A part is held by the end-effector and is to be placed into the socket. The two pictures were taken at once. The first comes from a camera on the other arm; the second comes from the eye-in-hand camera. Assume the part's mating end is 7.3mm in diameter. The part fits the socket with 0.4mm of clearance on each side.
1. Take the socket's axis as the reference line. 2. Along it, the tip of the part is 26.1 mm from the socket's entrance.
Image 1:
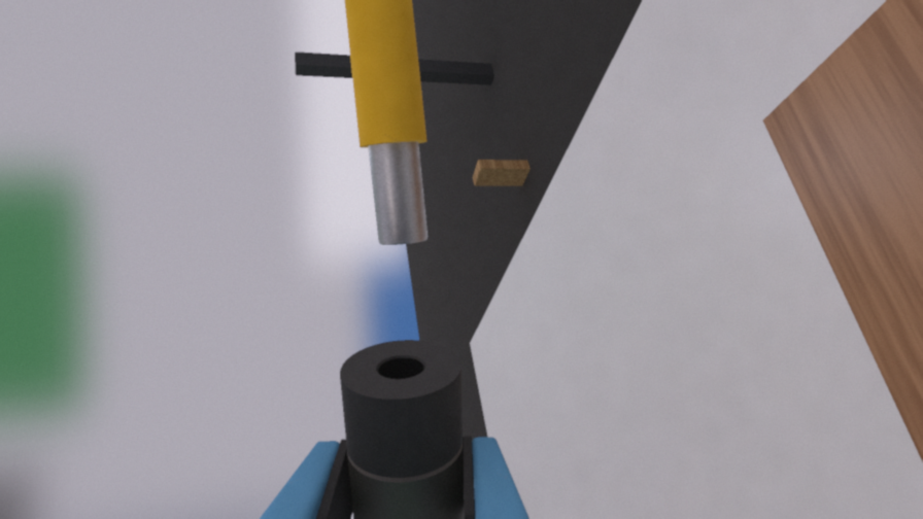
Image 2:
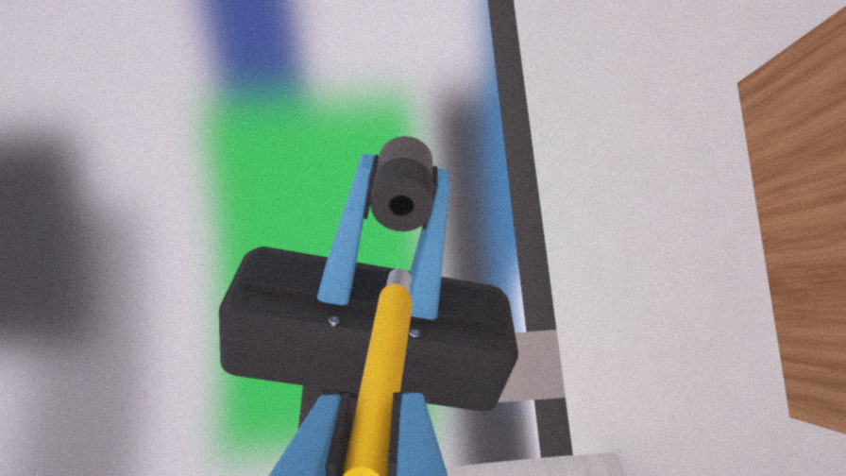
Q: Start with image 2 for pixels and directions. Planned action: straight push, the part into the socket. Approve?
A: No. Tilt the part's tail end 2.9° right and 9.4° farther from the camera, pivoting on its leading end. Shift the part 1.5 mm left and 10.0 mm closer to the camera. Then slide it straight in.
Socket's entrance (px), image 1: (401, 366)
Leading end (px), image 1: (403, 241)
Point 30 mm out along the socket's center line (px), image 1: (391, 202)
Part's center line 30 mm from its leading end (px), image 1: (381, 30)
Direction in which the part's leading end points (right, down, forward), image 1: [0.09, 0.98, 0.16]
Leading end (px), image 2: (400, 278)
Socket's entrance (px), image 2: (401, 206)
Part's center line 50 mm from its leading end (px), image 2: (380, 390)
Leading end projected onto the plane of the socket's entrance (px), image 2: (403, 230)
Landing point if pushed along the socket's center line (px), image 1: (411, 395)

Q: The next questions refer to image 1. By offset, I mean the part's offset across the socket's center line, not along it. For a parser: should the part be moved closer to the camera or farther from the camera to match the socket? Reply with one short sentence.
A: It should be moved farther from the camera.

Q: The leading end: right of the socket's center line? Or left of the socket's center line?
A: Right

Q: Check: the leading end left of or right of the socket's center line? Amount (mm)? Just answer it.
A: Right, 1.5 mm
